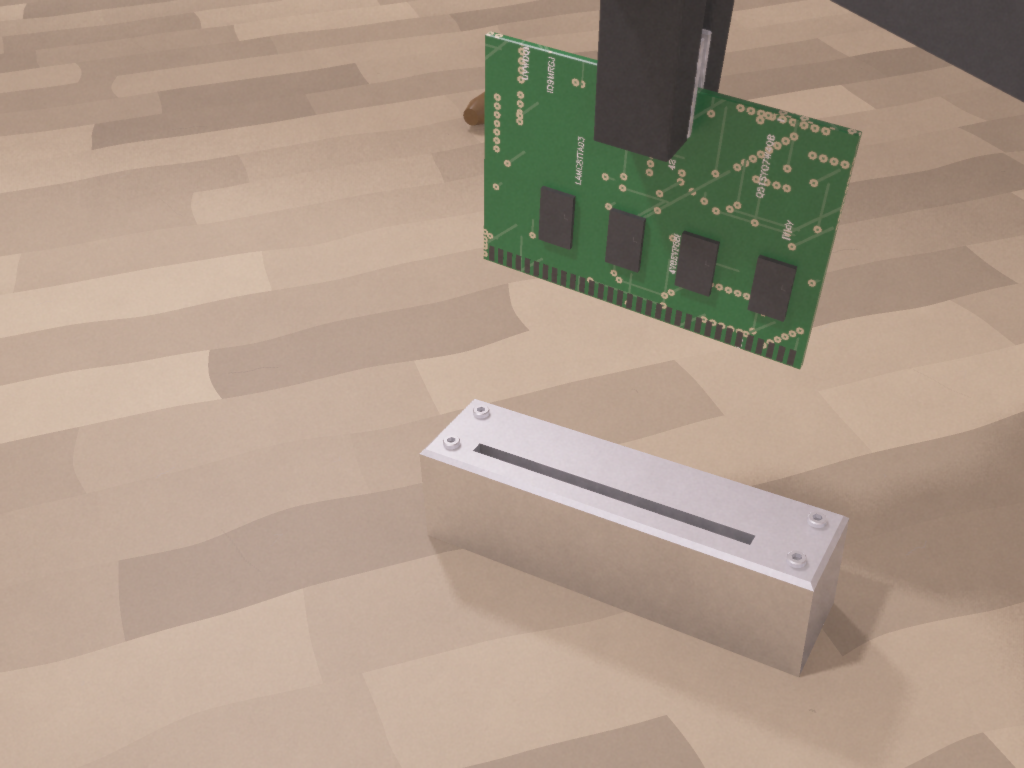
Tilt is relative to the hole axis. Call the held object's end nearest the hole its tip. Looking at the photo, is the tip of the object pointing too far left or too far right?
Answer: It's pointing too far left.

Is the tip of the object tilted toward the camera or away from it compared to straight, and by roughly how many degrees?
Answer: Away from the camera, 6°

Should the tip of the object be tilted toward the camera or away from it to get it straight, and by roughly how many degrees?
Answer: Toward the camera, 6°

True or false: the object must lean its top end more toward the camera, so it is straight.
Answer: False

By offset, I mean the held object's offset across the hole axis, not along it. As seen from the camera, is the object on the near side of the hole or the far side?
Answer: near

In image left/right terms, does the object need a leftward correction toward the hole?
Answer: Yes

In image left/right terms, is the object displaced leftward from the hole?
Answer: No

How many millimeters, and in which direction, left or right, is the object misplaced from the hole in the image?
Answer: 4.7 mm, right
